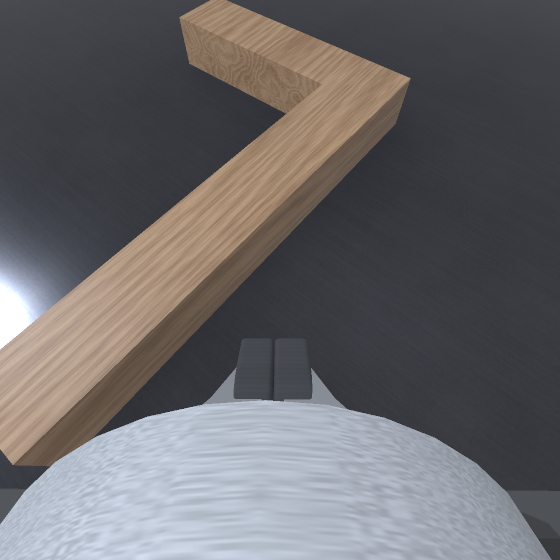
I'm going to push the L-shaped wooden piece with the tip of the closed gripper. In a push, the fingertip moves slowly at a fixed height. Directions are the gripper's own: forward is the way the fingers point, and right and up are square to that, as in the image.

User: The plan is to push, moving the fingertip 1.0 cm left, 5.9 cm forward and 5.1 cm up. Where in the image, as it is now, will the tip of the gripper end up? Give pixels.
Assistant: (249, 148)

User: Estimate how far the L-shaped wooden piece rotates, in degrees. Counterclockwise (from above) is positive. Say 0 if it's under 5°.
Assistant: -12
